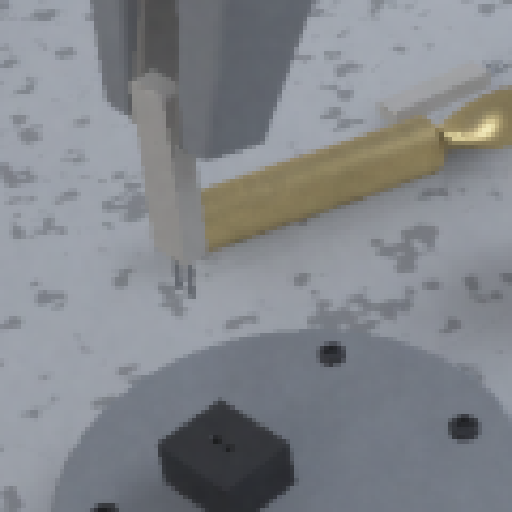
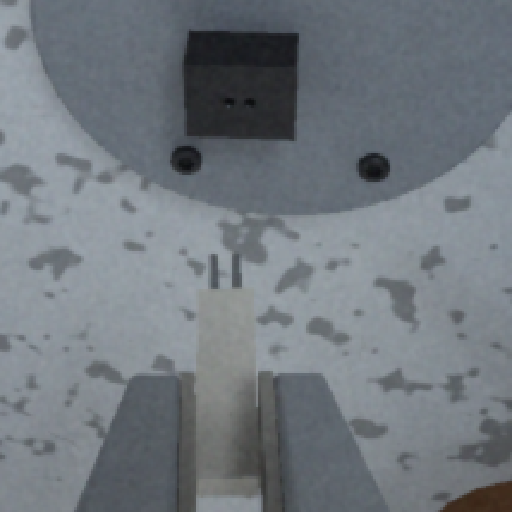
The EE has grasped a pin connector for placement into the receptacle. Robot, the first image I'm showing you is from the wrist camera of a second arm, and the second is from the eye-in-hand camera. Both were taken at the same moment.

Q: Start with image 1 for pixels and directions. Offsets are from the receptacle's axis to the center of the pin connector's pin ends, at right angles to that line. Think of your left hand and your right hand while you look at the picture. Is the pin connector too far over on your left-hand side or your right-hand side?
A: It's too far over on the left-hand side.

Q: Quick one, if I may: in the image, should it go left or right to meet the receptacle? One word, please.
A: right

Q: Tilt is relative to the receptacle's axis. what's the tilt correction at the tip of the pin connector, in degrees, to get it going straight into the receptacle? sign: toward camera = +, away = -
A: +4°

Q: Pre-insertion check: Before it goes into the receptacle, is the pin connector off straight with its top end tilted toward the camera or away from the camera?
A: Its top end is tilted 4° toward the camera.

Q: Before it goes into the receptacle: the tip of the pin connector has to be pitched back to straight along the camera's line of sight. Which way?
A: Toward the lens

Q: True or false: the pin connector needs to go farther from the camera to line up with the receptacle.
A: True

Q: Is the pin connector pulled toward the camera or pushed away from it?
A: pulled

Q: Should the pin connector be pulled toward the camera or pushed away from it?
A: pushed

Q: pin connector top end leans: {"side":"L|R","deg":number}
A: {"side":"R","deg":2}
